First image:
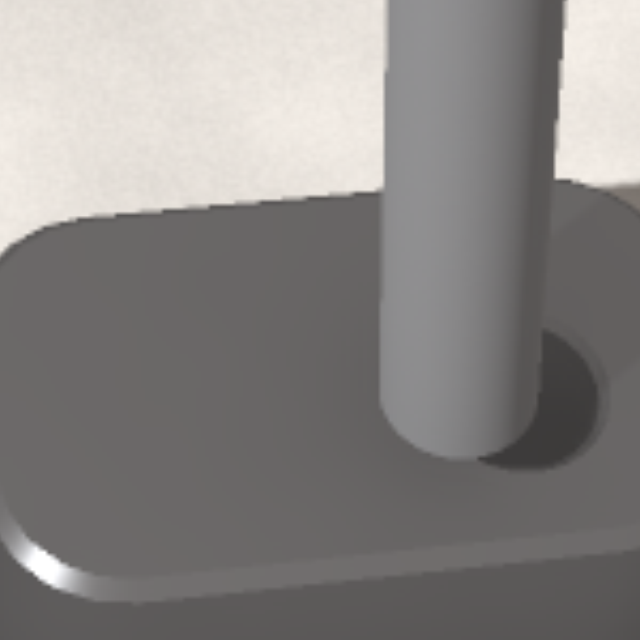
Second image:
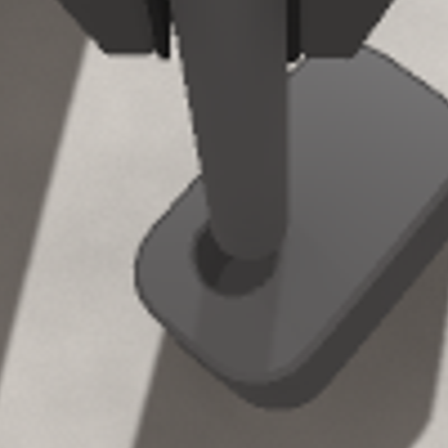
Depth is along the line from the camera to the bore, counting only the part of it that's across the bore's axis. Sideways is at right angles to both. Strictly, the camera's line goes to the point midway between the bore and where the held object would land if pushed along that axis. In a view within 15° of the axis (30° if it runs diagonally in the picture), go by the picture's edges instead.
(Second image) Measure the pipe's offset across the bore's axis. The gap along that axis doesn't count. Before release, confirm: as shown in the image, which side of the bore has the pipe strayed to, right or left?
Right

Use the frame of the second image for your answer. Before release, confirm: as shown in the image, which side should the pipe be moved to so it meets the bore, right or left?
Left

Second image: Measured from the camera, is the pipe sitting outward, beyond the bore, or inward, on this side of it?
Outward

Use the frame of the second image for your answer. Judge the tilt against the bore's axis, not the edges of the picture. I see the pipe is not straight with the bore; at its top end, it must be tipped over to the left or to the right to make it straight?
It must be tipped to the left.

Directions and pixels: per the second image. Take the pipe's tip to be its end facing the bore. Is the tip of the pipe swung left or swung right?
It's swung left.
